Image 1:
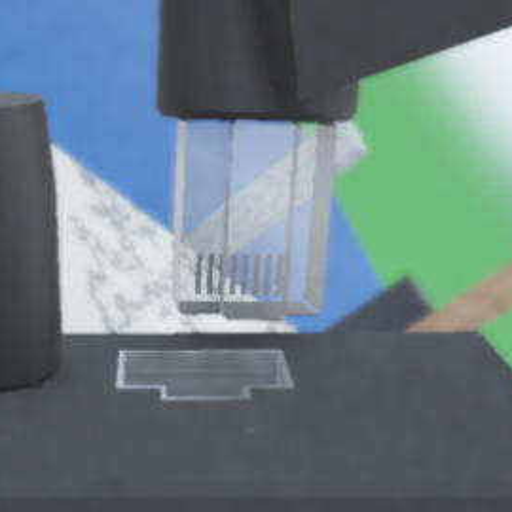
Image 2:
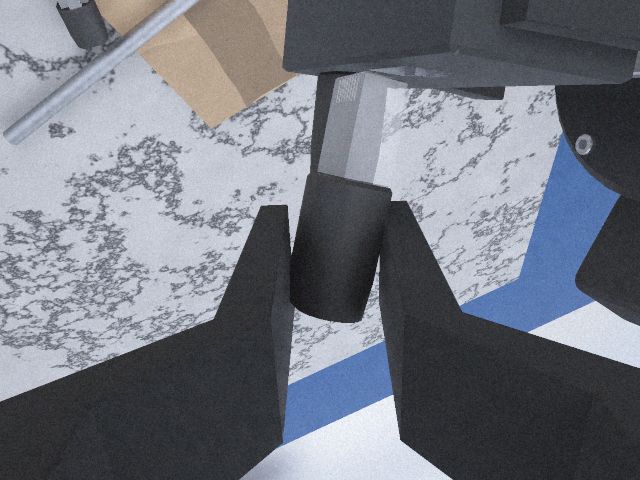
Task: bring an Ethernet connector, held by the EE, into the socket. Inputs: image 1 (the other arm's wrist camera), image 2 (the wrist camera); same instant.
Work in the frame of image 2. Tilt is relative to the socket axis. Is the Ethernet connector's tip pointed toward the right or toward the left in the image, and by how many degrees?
Toward the right, 4.7°

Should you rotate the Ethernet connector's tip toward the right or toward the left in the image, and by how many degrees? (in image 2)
Toward the left, 4.7°

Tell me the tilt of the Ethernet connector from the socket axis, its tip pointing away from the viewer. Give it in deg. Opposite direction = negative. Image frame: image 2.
4.9

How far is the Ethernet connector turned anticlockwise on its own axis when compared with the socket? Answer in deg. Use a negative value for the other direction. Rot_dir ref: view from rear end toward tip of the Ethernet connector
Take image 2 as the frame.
4.4

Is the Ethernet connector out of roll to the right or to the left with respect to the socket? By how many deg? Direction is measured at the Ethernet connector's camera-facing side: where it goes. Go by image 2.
left, 4.4 degrees

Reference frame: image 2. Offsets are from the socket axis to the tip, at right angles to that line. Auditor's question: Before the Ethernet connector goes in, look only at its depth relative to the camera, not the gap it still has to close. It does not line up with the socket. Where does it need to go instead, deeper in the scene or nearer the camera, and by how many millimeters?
Deeper in the scene, 7 mm

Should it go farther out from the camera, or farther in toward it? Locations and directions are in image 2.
Farther out from the camera, 7 mm.
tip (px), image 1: (243, 308)
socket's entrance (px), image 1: (202, 368)
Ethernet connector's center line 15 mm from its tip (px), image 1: (255, 119)
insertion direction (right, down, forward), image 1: [0.01, 0.91, 0.42]
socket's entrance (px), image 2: (405, 71)
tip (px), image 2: (370, 79)
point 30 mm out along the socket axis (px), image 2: (380, 254)
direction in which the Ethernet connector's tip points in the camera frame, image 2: [0.19, -0.97, -0.12]
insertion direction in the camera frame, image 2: [0.11, -0.97, -0.20]
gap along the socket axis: 2 mm
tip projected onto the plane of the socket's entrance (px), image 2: (372, 62)
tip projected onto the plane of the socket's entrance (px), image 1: (242, 335)
